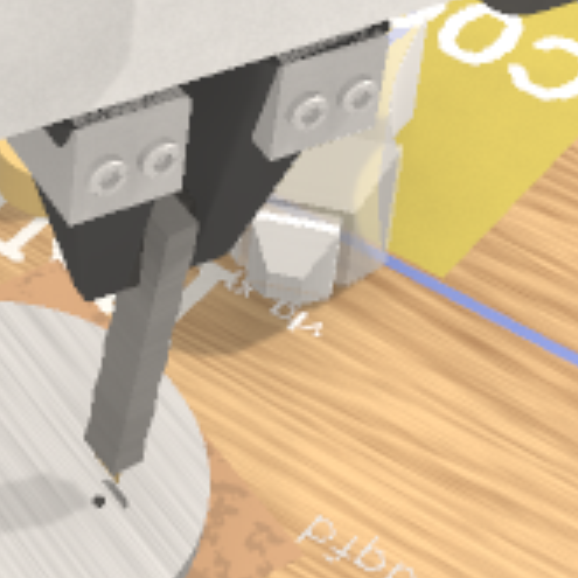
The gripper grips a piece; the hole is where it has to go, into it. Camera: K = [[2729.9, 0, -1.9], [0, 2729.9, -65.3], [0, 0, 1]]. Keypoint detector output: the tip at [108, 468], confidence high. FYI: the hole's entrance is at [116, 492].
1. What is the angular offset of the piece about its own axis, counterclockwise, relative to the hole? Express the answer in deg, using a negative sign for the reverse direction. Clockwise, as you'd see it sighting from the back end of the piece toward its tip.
1

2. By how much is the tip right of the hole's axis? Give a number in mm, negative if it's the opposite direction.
-2.0

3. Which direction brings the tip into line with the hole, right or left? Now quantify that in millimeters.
Right, 2.0 mm

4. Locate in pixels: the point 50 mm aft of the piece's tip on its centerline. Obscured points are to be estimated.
[154, 269]

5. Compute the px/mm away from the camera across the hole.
5.1

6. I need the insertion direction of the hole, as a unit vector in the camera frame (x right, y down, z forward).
[-0.08, 0.74, 0.67]

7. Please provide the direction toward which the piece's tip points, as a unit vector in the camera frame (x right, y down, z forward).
[-0.11, 0.71, 0.69]

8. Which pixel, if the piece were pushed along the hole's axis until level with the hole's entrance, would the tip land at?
[105, 487]

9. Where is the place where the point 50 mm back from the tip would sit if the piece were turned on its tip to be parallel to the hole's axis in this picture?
[146, 261]
